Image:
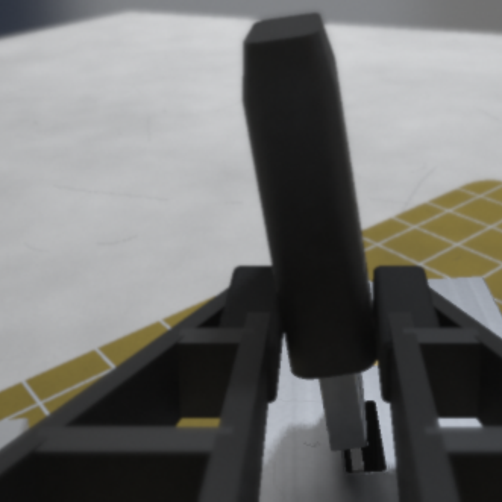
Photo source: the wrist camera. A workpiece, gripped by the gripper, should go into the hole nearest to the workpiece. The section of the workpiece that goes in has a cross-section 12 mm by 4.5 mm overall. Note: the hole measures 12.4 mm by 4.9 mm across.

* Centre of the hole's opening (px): (361, 434)
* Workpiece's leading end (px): (348, 415)
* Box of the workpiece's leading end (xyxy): [330, 382, 367, 453]
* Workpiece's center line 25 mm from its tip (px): (318, 236)
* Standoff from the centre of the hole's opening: 2.2 mm
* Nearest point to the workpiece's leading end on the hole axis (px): (361, 419)
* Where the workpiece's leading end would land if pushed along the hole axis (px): (348, 430)

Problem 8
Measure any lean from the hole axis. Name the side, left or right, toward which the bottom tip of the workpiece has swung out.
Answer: right

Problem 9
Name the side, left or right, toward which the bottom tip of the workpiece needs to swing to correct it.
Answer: left

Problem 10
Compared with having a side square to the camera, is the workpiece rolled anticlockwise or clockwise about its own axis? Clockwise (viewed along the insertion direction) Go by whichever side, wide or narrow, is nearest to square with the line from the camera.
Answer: Clockwise

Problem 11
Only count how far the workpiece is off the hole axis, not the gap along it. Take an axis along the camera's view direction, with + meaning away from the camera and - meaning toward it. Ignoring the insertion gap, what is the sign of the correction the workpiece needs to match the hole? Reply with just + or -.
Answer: -

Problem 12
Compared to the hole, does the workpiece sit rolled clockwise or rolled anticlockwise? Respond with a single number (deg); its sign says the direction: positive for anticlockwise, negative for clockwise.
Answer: -3.0

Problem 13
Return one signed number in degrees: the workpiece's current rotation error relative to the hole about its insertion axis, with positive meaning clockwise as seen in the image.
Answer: 3.0
